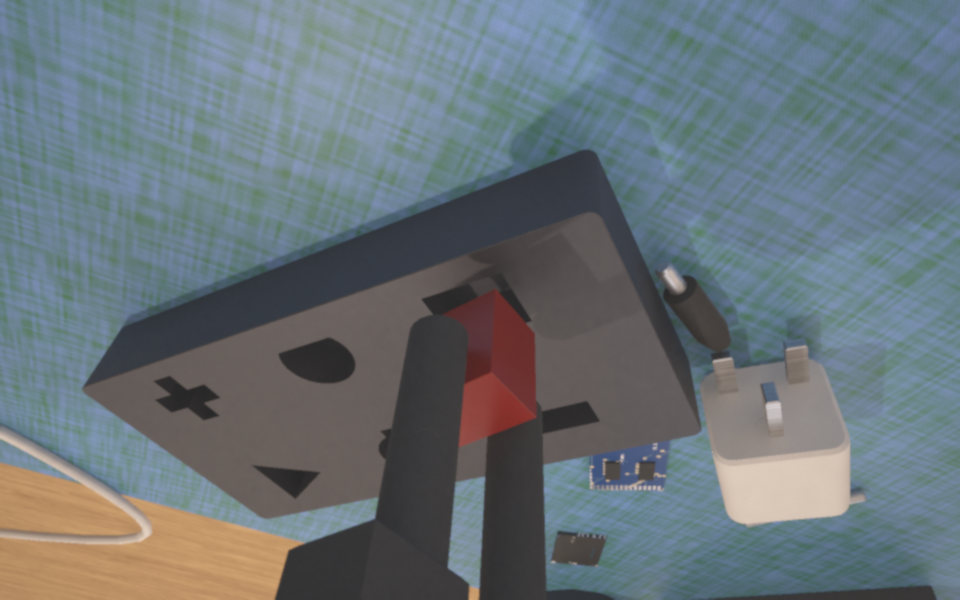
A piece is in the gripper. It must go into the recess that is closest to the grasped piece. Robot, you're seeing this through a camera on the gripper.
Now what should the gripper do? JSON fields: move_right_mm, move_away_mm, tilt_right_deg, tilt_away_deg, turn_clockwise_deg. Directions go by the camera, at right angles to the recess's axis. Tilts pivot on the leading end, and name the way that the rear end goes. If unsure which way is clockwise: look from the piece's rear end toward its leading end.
{"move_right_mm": -1.0, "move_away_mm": 1.2, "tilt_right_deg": -2, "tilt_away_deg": 3, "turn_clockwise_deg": 8}
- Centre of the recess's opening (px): (476, 310)
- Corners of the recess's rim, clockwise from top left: (420, 299), (501, 272), (532, 321), (455, 343)
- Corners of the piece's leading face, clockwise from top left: (421, 324), (495, 288), (535, 333), (463, 365)
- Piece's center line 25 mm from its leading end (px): (472, 402)
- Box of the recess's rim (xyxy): [420, 272, 532, 343]
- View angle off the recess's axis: 46°
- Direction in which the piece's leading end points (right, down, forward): [0.05, -0.67, 0.74]
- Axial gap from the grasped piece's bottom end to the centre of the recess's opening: 8 mm
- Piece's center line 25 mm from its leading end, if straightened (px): (468, 405)
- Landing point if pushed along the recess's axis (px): (480, 307)
